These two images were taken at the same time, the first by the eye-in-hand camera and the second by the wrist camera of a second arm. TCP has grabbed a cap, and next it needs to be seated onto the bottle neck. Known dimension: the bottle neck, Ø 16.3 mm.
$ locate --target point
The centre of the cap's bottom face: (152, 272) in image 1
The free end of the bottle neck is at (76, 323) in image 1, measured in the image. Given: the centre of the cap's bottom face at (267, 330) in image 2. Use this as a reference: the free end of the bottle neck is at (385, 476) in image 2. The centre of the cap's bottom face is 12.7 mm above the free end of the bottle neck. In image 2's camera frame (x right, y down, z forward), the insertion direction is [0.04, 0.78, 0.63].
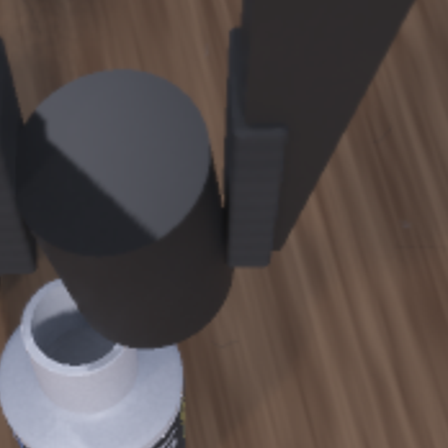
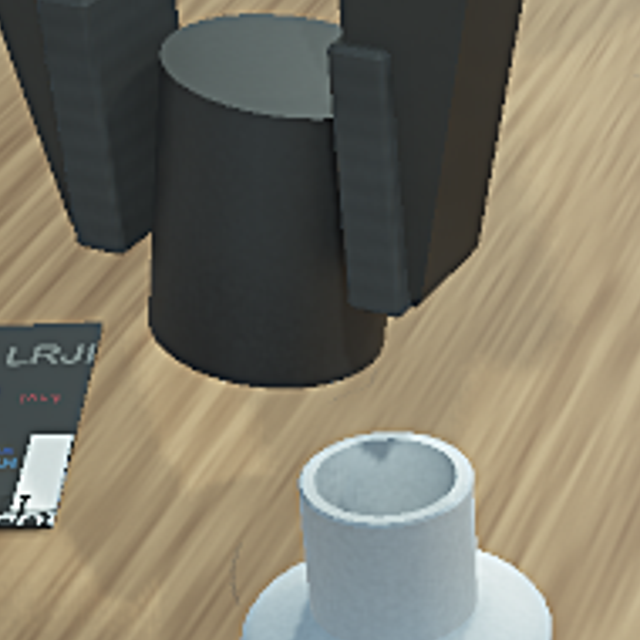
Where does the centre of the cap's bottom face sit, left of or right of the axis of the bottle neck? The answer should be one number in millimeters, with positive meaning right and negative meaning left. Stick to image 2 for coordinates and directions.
-9.7
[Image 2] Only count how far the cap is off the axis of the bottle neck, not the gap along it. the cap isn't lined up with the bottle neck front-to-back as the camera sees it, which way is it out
back, away from the camera
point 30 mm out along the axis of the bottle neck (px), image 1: (44, 193)
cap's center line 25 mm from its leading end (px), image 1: (109, 163)
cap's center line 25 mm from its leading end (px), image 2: (288, 68)
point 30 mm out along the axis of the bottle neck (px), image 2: (364, 175)
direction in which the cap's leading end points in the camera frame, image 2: [-0.13, 0.78, 0.62]
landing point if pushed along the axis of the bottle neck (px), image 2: (279, 449)
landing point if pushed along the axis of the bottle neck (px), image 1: (156, 320)
